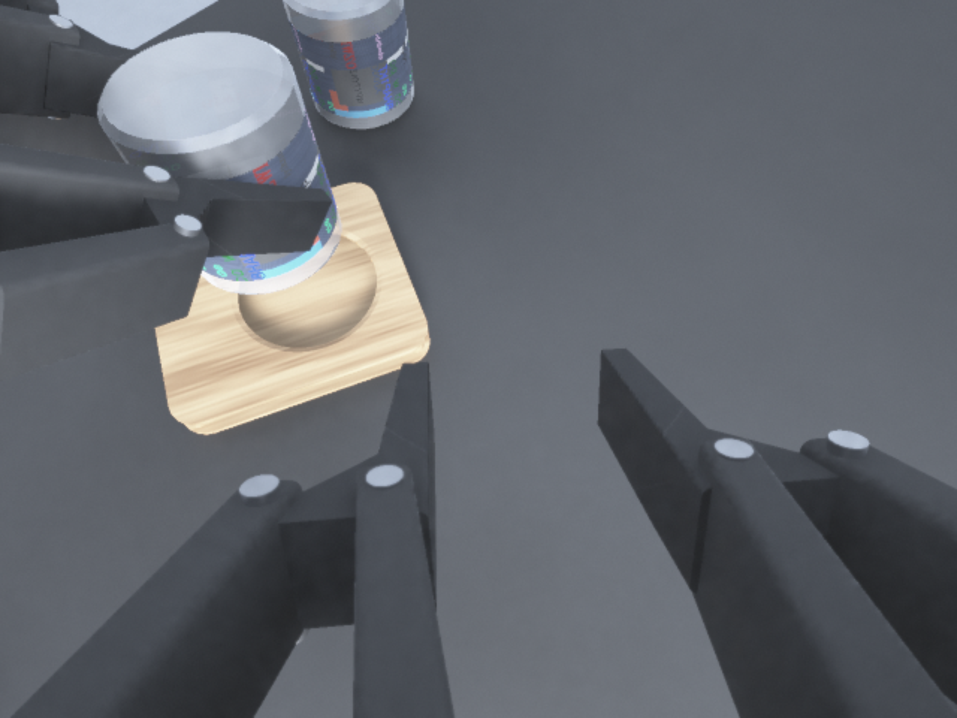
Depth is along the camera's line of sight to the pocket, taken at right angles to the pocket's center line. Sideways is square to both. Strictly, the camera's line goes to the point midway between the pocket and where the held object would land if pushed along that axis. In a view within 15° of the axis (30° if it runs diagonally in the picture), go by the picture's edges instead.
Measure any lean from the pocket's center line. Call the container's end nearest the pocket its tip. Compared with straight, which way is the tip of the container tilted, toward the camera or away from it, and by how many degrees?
Toward the camera, 6°

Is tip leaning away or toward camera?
toward

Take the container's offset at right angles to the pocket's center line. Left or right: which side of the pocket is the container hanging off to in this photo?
left
